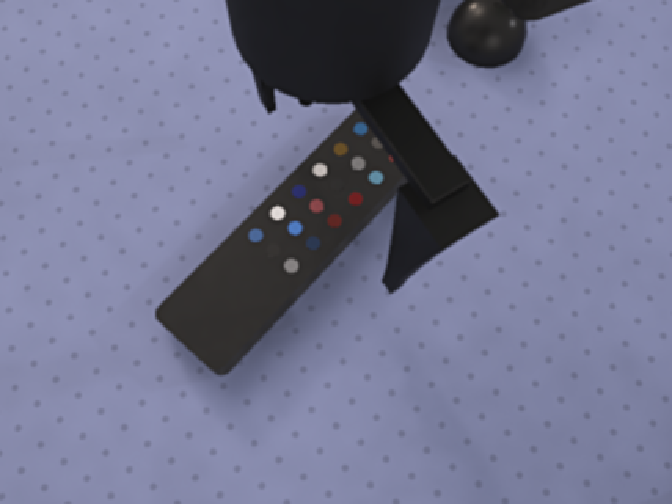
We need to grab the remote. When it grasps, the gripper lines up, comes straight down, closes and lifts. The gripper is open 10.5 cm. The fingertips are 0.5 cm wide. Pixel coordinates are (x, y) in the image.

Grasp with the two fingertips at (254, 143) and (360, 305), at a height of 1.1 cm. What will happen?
It's held firmly, and lifts cleanly.
